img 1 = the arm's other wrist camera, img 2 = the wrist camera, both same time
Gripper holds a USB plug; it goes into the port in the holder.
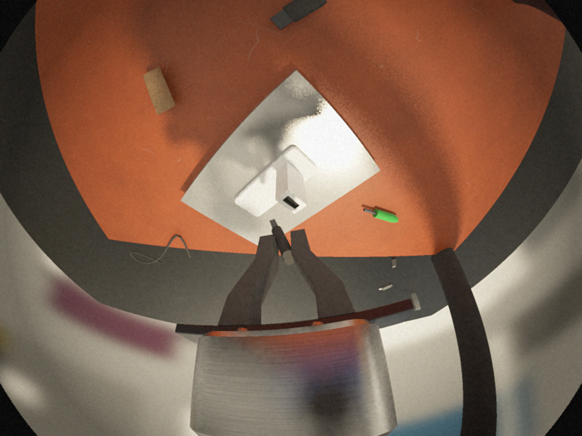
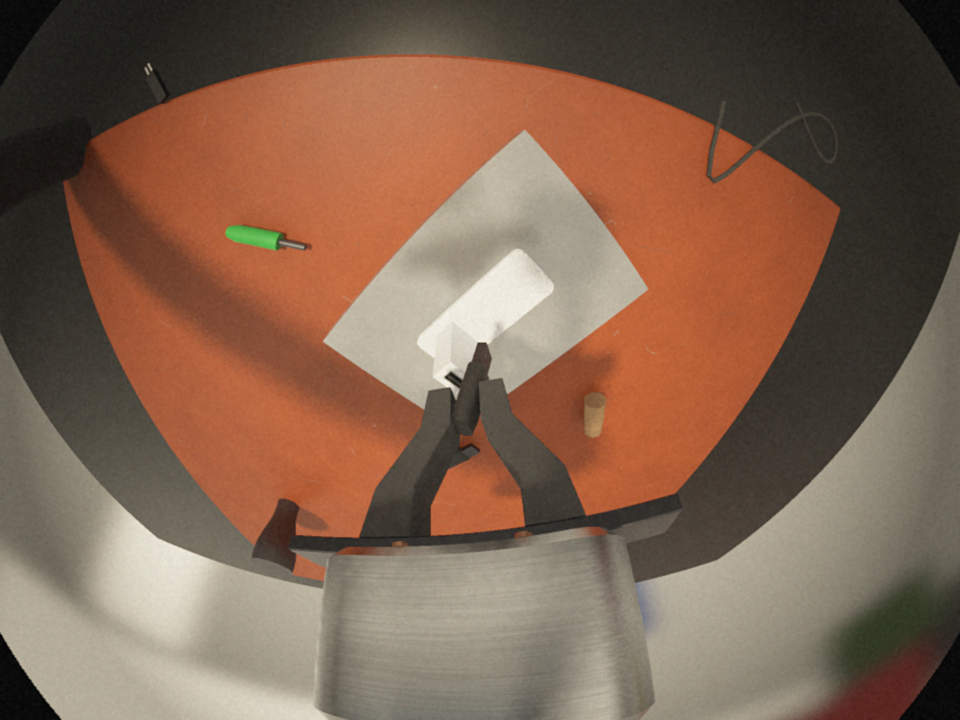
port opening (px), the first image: [291, 202]
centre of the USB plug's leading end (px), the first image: [274, 225]
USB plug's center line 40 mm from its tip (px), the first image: [289, 257]
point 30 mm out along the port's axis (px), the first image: [293, 234]
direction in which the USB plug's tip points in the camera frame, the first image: [-0.30, -0.49, 0.82]
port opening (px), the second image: [456, 381]
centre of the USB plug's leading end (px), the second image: [485, 350]
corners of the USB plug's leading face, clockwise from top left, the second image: [477, 341], [486, 341], [492, 358], [483, 358]
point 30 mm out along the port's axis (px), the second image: [456, 426]
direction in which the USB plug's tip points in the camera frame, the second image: [0.23, -0.77, 0.59]
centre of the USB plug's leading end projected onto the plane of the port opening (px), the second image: [484, 346]
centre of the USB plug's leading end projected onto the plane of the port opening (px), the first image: [274, 222]
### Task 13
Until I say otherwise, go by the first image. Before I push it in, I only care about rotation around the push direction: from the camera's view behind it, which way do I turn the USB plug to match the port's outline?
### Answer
Counterclockwise
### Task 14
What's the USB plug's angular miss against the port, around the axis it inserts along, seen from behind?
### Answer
32 degrees clockwise
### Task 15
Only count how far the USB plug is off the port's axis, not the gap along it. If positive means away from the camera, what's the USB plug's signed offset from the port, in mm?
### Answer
+21.1 mm
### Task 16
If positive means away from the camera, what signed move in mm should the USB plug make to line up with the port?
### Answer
-21.1 mm
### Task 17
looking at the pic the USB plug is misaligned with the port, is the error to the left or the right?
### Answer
to the left
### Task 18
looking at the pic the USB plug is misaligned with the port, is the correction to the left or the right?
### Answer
to the right
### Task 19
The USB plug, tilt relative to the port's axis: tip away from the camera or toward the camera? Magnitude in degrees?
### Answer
away, 15°
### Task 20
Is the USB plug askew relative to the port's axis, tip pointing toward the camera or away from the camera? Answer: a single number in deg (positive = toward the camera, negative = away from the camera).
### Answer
-15
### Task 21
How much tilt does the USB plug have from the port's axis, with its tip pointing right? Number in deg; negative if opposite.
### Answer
-15
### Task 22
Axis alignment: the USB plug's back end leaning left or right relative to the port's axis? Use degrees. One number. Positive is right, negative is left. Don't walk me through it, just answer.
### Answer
15
